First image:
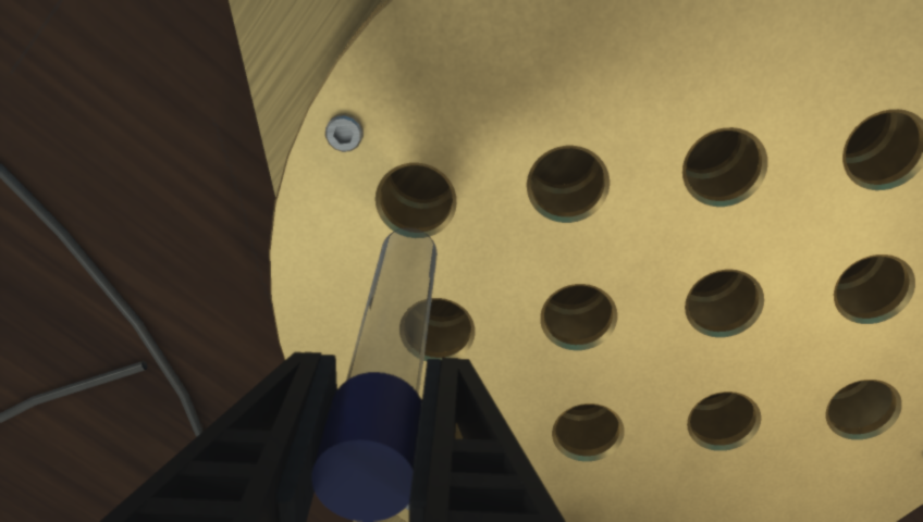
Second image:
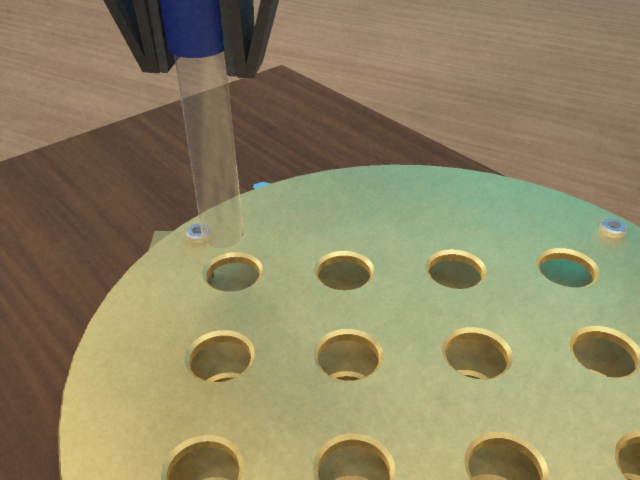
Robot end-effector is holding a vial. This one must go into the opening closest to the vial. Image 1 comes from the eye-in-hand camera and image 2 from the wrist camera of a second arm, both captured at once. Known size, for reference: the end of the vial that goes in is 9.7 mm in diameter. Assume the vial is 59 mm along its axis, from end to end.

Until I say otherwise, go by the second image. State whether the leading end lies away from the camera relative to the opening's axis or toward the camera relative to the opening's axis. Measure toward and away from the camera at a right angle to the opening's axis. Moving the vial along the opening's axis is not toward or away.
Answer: Toward
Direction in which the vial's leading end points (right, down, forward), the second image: [0.01, 0.79, 0.62]
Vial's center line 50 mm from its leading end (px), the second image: (196, 25)
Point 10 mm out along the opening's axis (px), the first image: (411, 223)
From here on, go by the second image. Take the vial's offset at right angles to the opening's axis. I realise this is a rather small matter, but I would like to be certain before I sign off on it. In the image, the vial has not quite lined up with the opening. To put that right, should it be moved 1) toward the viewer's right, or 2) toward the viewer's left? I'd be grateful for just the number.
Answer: 1
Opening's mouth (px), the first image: (415, 201)
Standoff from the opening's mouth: 13.7 mm
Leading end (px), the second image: (223, 236)
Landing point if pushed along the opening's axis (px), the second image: (229, 280)
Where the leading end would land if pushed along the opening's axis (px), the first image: (416, 219)
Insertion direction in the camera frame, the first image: [0.03, -0.44, 0.90]
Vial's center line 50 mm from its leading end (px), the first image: (374, 430)
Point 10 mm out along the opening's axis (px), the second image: (228, 239)
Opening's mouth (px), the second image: (232, 271)
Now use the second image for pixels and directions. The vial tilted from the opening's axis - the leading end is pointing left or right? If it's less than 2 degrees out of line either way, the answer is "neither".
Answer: neither
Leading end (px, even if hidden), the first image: (409, 251)
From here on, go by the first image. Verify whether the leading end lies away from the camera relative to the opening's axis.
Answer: Yes
